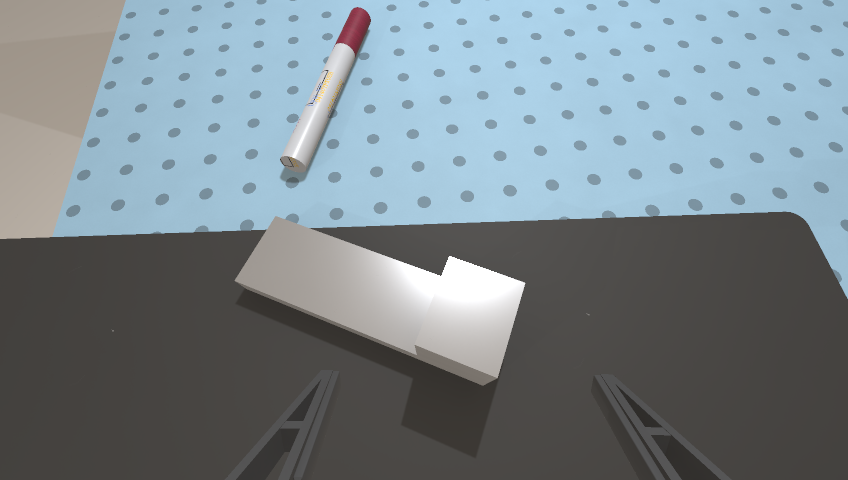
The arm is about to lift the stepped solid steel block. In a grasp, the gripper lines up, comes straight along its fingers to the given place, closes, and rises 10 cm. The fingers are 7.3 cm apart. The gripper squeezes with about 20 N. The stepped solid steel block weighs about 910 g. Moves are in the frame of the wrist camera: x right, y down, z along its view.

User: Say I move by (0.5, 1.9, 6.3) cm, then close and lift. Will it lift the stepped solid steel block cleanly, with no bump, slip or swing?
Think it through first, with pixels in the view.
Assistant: Open fingertips: (381, 368) and (539, 370)
Their height above the table: 1.2 cm
Way in: clear.
The fingers overlap it by 1.1 cm from their tips.
They meet a corner or a slope.
That's too steep for friction to hold.
Answer: No.

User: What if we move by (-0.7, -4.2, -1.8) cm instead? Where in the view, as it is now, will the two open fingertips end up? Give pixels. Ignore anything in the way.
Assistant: (297, 233) and (597, 235)

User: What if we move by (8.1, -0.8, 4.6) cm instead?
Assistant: (560, 317) and (738, 320)

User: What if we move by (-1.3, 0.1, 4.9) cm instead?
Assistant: (335, 338) and (507, 340)

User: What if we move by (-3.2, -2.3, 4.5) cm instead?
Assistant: (287, 281) and (464, 283)
